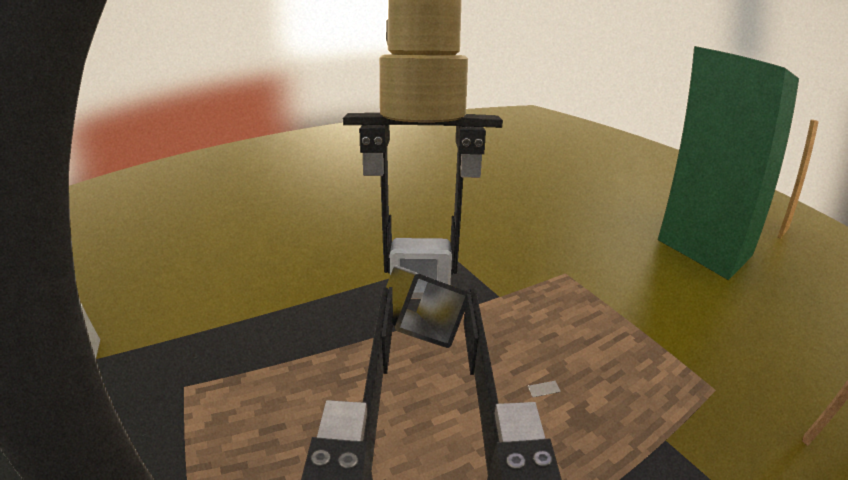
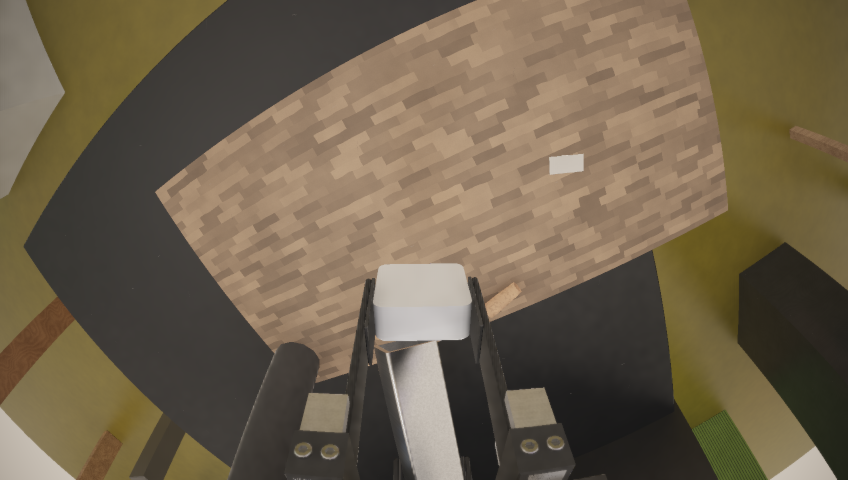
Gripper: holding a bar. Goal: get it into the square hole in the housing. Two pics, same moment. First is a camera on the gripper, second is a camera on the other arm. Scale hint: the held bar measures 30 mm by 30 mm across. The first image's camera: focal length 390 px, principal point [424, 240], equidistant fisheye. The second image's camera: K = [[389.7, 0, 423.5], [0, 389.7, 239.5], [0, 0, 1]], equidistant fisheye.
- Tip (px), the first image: [406, 290]
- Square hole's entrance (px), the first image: [418, 276]
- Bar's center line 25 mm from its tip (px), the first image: [411, 294]
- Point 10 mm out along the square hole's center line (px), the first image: [418, 283]
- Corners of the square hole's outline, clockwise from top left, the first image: [398, 258], [438, 259], [437, 292], [399, 292]
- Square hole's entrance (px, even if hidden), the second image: [418, 318]
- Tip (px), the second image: [404, 343]
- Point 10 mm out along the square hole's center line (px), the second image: [418, 333]
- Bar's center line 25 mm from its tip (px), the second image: [412, 384]
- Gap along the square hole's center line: 18.2 mm
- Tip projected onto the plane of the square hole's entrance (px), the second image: [403, 317]
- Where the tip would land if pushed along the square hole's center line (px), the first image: [407, 277]
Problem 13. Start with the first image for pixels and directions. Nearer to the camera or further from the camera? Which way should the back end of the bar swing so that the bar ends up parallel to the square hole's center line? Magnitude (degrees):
27° further
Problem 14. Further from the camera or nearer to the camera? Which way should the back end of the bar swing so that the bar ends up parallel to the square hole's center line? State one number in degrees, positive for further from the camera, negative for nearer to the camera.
27
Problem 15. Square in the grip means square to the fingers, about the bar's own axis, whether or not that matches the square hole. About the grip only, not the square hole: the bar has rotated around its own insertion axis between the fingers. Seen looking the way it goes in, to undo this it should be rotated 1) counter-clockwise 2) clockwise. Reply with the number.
1
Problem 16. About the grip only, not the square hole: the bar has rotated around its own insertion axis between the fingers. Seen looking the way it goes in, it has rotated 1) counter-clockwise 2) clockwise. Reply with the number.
2
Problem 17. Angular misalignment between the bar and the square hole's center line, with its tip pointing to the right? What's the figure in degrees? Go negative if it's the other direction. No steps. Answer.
-9
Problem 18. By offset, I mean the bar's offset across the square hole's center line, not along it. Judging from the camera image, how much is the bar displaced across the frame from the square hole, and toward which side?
8.3 mm toward the left
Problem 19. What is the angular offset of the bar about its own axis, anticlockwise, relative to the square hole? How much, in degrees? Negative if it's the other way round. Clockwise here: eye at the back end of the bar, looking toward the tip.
-22
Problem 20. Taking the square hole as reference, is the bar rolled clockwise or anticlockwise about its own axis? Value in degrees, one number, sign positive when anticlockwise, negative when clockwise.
-22
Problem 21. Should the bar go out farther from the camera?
No
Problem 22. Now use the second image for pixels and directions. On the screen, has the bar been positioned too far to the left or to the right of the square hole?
It has been positioned too far to the left.
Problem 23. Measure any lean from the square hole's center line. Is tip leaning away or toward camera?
away
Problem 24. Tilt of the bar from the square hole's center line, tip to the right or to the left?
Left
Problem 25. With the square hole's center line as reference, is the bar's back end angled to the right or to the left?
Right
